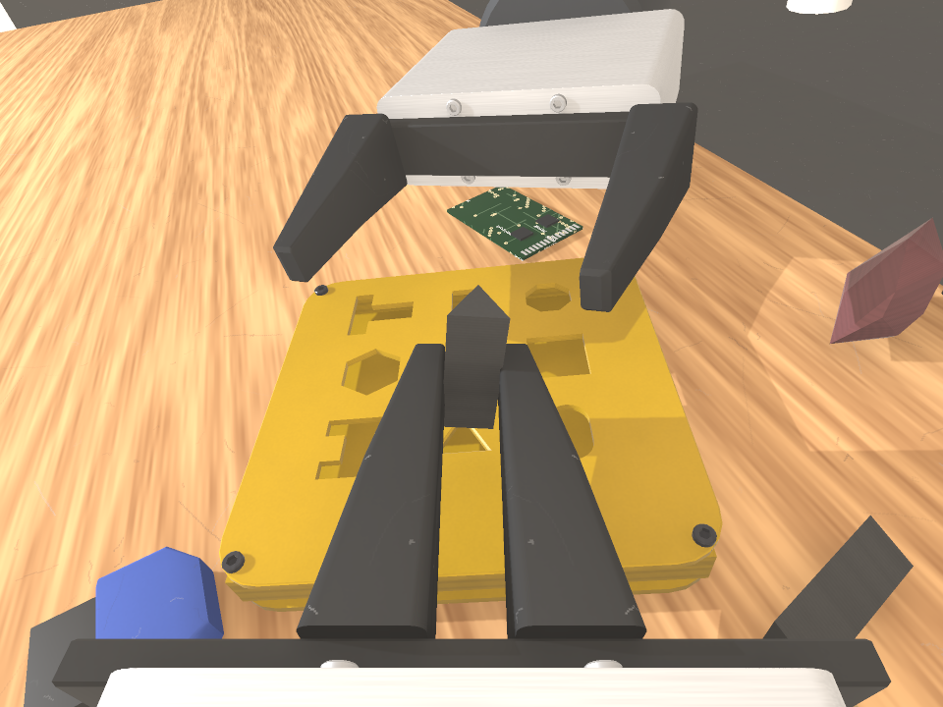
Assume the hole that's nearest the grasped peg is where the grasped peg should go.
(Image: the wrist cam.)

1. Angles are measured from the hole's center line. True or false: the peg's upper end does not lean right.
false
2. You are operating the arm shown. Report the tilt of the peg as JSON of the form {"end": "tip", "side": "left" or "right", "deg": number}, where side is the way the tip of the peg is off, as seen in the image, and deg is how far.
{"end": "tip", "side": "left", "deg": 10.8}
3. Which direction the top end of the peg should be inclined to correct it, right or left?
It should be inclined to the left.
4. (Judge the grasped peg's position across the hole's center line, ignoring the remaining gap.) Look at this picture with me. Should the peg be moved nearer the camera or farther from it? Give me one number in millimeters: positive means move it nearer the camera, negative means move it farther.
-1.6 mm
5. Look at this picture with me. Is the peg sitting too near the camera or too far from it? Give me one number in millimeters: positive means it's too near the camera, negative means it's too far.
+1.6 mm
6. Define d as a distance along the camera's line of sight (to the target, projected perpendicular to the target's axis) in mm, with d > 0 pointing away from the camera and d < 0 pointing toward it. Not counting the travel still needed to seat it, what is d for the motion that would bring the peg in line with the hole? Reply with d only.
1.6
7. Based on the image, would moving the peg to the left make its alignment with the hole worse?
No
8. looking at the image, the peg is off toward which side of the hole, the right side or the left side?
the right side
